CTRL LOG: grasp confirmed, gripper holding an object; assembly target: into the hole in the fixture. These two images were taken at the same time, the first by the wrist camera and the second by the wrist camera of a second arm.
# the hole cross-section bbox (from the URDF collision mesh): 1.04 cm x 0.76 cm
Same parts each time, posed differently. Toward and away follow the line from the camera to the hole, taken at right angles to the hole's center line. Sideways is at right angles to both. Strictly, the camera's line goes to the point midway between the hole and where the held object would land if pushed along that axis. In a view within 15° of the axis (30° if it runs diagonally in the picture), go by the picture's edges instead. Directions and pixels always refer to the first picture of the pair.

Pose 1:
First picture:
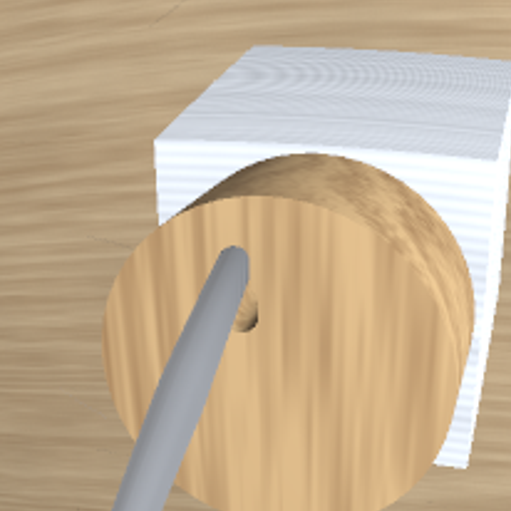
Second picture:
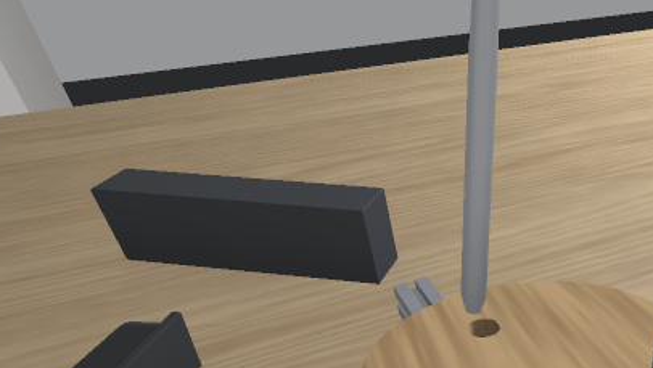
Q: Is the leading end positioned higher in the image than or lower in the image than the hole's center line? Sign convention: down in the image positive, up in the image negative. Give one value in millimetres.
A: -10.2
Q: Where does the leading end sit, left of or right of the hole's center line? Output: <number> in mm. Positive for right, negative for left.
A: -0.1
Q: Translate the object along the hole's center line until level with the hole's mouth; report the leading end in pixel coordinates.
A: [237, 260]

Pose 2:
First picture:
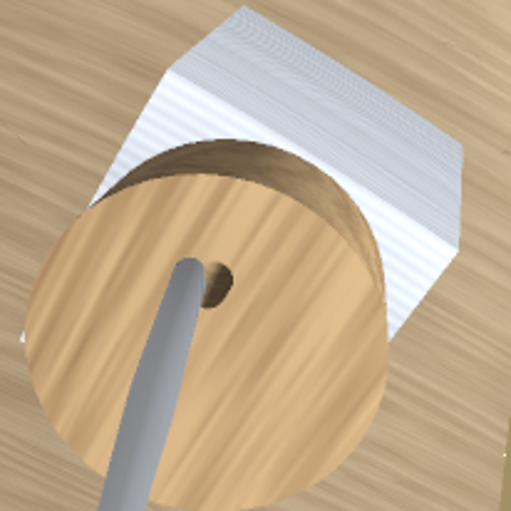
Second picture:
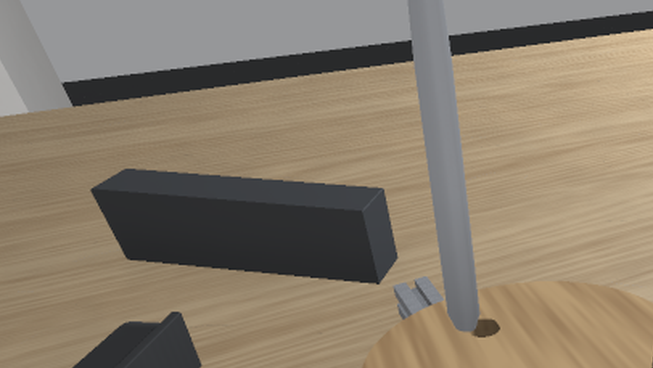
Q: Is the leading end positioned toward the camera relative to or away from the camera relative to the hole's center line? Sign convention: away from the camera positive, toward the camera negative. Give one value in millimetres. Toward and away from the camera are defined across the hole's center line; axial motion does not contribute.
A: -0.8
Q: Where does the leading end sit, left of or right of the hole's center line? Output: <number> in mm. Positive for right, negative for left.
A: -4.4
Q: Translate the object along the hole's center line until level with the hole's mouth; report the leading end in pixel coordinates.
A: [192, 272]
